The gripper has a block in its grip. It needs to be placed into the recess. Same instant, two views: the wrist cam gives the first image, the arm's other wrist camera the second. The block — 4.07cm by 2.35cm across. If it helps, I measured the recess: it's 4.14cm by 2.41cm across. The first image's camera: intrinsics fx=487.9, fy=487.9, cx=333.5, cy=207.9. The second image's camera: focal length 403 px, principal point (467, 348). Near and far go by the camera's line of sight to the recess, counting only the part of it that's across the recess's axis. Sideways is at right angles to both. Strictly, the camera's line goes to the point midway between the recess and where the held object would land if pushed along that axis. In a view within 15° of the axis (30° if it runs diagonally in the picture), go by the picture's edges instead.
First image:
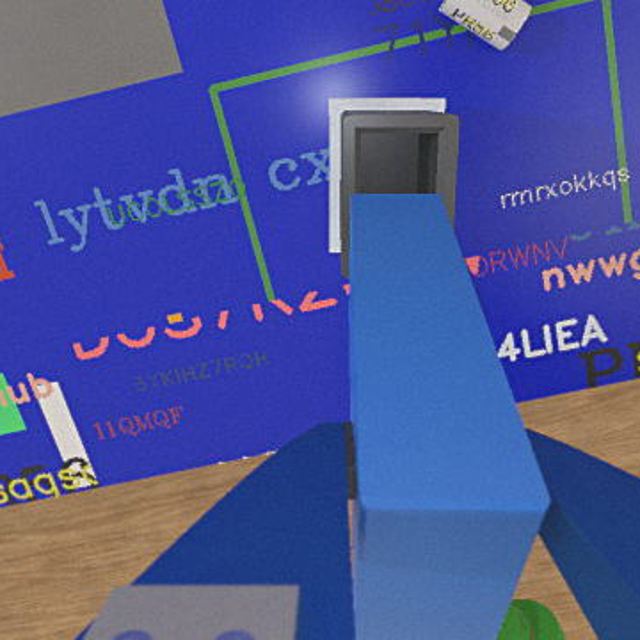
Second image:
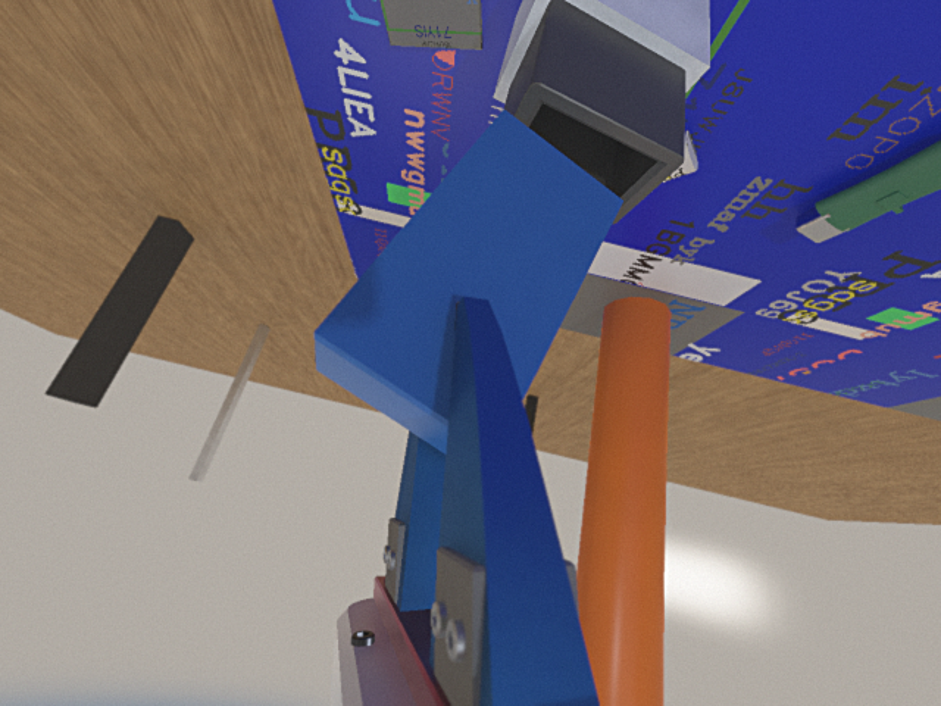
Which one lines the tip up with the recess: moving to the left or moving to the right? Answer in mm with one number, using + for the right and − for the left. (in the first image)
9.2

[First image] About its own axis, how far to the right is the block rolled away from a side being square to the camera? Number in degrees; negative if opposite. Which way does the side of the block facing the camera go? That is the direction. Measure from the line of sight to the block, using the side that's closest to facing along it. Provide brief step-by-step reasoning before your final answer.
Across its tip, its midline runs from (352, 254) to (428, 255)
Square to the camera, that would run from (352, 259) to (428, 249)
So it's rolled about 10° to the right
Answer: 10

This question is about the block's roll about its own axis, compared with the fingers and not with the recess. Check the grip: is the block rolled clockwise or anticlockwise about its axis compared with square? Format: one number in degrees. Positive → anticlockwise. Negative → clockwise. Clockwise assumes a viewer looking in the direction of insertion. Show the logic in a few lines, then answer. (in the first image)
Across its tip, its midline runs from (352, 254) to (428, 255)
Square in the fingers, that would run from (352, 254) to (428, 255)
So it's rolled about 0°
Answer: 0

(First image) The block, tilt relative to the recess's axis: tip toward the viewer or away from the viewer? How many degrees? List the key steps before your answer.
If it were straight, the block would be seen about 20° from end-on
It's seen about 36° from end-on
Its back end leans 36 - 20 = 16° away from the viewer, so its tip points toward the viewer
Answer: toward, 16°

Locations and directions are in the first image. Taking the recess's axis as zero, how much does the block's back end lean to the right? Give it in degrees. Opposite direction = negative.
-8

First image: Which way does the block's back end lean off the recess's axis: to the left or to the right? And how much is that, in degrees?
left, 8°

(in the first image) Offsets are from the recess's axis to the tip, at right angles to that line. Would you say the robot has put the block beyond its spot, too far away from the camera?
Yes
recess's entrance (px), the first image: (398, 199)
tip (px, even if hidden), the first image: (390, 254)
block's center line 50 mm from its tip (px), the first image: (412, 403)
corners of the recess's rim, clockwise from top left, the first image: (361, 133), (440, 133), (433, 261), (359, 261)
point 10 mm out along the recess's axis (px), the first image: (403, 206)
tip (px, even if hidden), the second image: (544, 183)
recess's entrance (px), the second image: (579, 165)
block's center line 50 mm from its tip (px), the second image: (464, 303)
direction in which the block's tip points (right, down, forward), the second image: [0.47, -0.77, 0.43]
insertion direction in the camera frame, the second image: [0.22, -0.90, 0.37]
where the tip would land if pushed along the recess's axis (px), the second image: (553, 140)
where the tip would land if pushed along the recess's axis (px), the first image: (384, 237)
